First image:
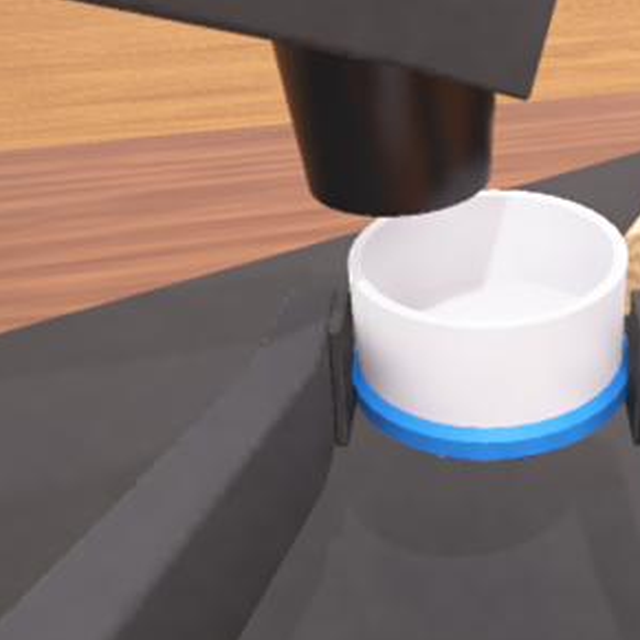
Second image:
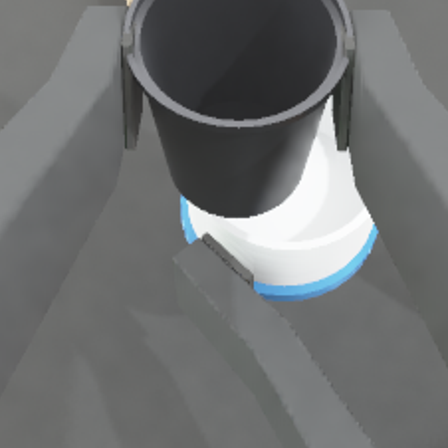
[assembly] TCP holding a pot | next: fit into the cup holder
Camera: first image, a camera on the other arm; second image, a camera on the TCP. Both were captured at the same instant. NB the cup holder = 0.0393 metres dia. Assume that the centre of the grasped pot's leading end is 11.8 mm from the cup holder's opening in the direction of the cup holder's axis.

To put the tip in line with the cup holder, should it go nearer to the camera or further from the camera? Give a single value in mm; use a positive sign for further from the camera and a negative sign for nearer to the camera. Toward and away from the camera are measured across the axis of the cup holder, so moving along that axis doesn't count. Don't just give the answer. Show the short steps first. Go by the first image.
The first image: tip at (400, 176), cup holder at (488, 252)
The second image: tip at (236, 156), cup holder at (287, 157)
Let g be the gap along the axis, d the offset away from the first image's camera, and s the offset to the right in the first image
s ≈ -12.7 mm
In the first image it looks 11.6 mm out along the axis: 0.87 g + 0.49 d + 0.02 s = 11.6
In the second image it looks -10.0 mm across the axis (right is positive): -0.81 d + 0.58 s = -10.0
Solving: g = 11.8 mm, d = 3.3 mm
So: -3.3
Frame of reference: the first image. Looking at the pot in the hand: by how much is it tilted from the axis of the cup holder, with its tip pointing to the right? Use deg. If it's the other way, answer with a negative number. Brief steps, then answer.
Tip at (400, 176)
10 mm back along its center line: (394, 113)
If it were straight, that would be at (395, 113)
The difference has a component of 1.3 px to the left
At about 6.92 px/mm, that's 1.3 / 6.92 = 0.2 mm
Its back end leans asin(0.2 / 10) = 1° that way, so its tip points to the right
So: +1
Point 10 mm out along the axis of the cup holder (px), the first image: (486, 193)
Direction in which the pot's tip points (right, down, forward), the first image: [0.03, 0.84, 0.54]
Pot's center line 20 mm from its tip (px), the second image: (237, 100)
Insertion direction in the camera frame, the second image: [-0.07, 0.60, 0.80]
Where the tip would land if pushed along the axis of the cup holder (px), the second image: (235, 185)
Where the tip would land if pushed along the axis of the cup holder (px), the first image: (405, 245)
